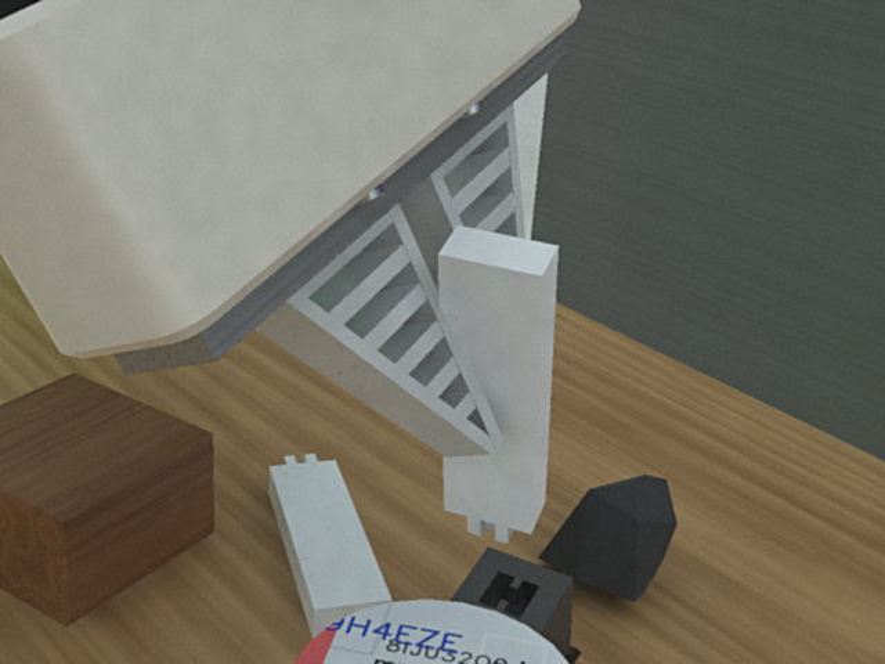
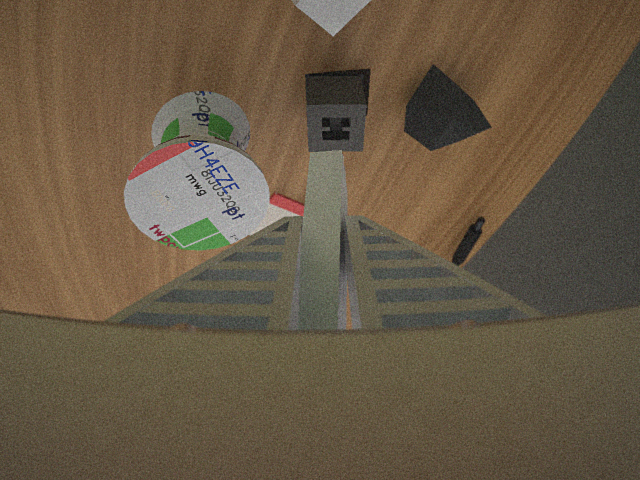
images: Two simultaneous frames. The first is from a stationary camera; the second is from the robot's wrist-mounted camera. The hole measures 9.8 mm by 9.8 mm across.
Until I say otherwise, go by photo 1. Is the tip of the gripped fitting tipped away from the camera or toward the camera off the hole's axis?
away
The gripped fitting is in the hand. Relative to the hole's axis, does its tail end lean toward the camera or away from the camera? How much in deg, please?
3.9° toward
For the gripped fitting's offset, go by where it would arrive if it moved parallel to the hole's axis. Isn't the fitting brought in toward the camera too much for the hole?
Yes
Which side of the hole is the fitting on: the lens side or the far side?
the lens side
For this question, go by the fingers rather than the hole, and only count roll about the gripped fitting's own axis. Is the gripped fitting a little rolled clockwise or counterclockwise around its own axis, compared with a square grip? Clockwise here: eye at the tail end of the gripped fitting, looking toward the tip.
counterclockwise
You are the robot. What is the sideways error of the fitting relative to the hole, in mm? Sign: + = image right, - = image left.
-3.0 mm
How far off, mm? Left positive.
3.0 mm
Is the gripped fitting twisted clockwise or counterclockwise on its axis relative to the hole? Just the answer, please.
counterclockwise
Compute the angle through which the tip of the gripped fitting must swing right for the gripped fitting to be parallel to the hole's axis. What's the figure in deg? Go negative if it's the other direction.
+0.9
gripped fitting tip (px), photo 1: (494, 524)
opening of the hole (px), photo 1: (509, 593)
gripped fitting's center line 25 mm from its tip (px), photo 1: (495, 435)
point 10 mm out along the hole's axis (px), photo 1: (509, 560)
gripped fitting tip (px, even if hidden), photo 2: (330, 161)
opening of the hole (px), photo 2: (336, 129)
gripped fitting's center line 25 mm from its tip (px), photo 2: (327, 223)
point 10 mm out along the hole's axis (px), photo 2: (337, 145)
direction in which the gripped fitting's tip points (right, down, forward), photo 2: [0.05, -0.81, 0.59]
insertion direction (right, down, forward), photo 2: [0.00, -0.78, 0.63]
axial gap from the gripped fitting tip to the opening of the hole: 21.5 mm
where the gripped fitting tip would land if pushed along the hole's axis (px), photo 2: (329, 124)
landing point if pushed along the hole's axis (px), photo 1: (495, 598)
